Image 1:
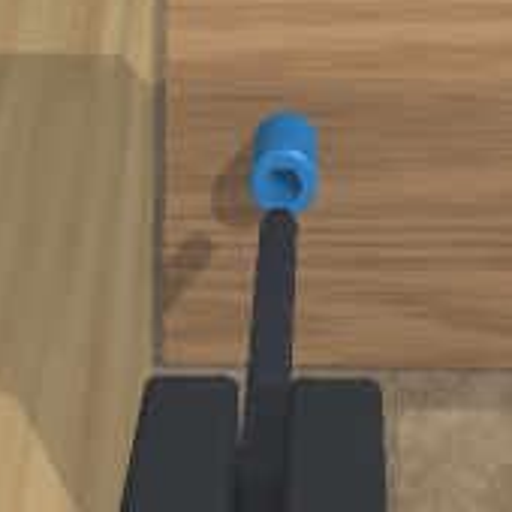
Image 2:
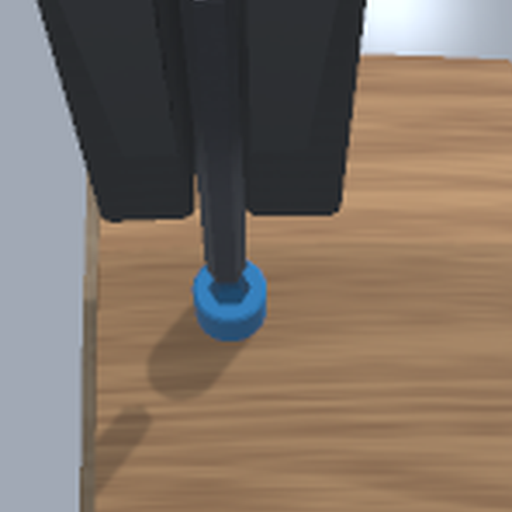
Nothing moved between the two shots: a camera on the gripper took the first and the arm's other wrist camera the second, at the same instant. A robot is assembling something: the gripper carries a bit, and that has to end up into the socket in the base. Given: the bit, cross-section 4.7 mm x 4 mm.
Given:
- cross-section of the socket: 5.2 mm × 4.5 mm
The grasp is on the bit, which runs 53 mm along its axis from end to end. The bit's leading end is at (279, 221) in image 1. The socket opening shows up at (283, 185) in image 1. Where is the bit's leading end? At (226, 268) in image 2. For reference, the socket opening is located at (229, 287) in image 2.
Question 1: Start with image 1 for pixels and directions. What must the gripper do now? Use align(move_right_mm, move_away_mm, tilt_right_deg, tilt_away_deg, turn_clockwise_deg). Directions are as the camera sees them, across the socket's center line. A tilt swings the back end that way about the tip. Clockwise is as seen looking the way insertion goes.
align(0.2, 0.1, 0, 0, 0)
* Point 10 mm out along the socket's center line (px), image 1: (278, 257)
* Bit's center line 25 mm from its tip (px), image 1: (263, 456)
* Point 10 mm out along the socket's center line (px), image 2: (226, 251)
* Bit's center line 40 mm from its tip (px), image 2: (214, 73)
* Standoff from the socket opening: 5.3 mm
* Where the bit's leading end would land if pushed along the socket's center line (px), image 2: (227, 287)
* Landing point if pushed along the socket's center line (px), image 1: (281, 184)
